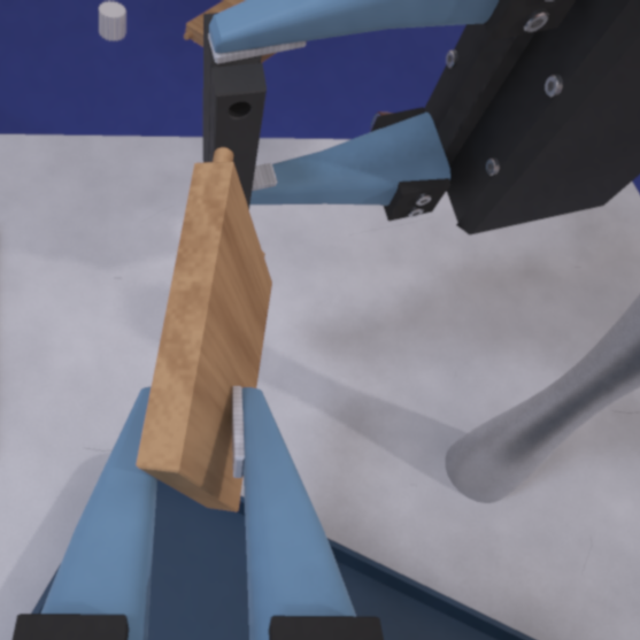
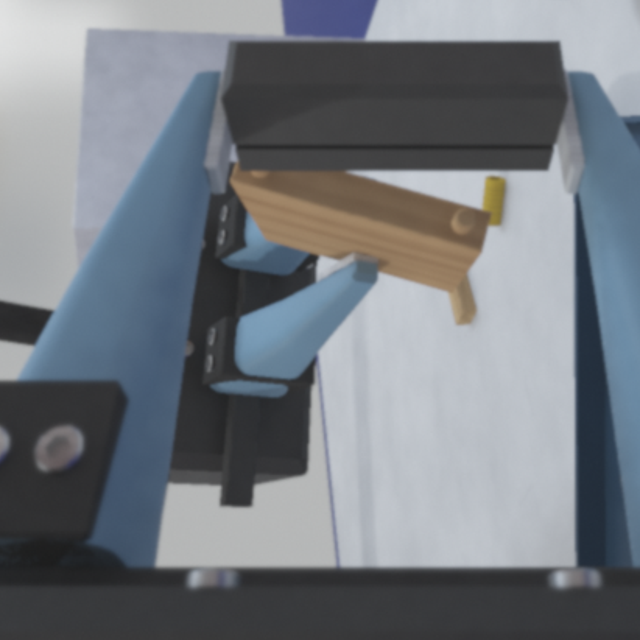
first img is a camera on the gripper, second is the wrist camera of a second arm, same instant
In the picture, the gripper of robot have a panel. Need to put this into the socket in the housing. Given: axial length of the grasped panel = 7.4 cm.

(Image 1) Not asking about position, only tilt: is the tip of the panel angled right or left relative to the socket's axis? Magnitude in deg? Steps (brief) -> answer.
Tip at (243, 208)
50 mm back along its center line: (212, 394)
If it were straight, that would be at (271, 396)
The difference has a component of 58.1 px left
At about 4.22 px/mm, that's 58.1 / 4.22 = 13.8 mm
Its tail end leans asin(13.8 / 50) = 16° that way, so its tip points right
So: 16 degrees right
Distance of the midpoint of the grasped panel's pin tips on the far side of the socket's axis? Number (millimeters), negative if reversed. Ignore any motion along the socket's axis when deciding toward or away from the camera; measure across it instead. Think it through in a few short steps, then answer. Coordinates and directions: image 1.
Image 1: tip at (243, 208), socket at (234, 164)
Image 2: tip at (360, 188), socket at (394, 144)
Let g be the gap along the axis, d the offset away from image 1's camera, and s the offset to the right in image 1
s ≈ 0.5 mm
In image 1 it looks 10.5 mm out along the axis: 0.84 g + 0.55 d = 10.5
In image 2 it looks -6.8 mm across the axis (right is positive): 0.99 d - 0.14 s = -6.8
Solving: g = 17.0 mm, d = -6.8 mm
So: -6.8
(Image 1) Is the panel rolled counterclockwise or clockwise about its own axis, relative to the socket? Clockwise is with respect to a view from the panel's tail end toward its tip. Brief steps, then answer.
Across its tip, its midline runs from (235, 208) to (251, 208)
Matched to the socket, that would run from (235, 206) to (251, 209)
So it's rolled about 15° counterclockwise
So: Counterclockwise
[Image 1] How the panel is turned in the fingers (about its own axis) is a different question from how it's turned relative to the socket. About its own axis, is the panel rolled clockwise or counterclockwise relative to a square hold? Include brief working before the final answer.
Across its tip, its midline runs from (235, 208) to (251, 208)
Square in the fingers, that would run from (235, 206) to (251, 209)
So it's rolled about 15° counterclockwise
So: Counterclockwise
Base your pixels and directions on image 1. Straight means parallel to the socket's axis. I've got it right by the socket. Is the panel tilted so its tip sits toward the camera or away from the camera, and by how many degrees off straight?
Tip away from the camera, 4°
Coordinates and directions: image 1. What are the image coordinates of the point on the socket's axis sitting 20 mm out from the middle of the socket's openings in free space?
(244, 231)
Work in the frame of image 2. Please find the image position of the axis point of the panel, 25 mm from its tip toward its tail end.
(361, 215)
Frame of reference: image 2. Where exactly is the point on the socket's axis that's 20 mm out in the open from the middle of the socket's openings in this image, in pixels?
(394, 198)
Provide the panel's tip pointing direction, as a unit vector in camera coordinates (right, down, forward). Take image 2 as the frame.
[0.03, -0.33, -0.94]
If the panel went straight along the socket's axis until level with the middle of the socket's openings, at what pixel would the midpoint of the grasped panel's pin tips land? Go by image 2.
(357, 142)
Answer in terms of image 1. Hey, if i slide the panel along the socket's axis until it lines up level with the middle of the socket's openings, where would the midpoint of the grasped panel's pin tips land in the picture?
(234, 149)
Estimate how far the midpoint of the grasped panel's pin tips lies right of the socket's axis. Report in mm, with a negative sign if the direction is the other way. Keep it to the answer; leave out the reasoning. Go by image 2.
-6.8
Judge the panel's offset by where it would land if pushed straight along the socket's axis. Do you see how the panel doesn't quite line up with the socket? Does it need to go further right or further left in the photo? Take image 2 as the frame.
It needs to go further right.
